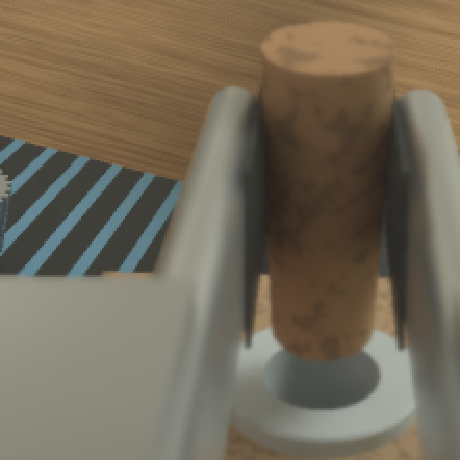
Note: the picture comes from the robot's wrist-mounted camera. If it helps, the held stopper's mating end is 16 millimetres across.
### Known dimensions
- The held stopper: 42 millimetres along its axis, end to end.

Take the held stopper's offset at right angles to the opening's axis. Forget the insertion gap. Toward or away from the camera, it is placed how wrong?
Too much toward the camera
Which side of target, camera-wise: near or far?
Near.
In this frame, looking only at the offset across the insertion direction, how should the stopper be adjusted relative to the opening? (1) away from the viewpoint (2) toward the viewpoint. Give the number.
1
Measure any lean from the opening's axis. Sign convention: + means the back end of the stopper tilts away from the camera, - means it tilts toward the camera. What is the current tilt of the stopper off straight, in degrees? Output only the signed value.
-6.4
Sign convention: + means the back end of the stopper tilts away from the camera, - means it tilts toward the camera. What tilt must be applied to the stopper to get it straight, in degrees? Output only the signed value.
+6.4
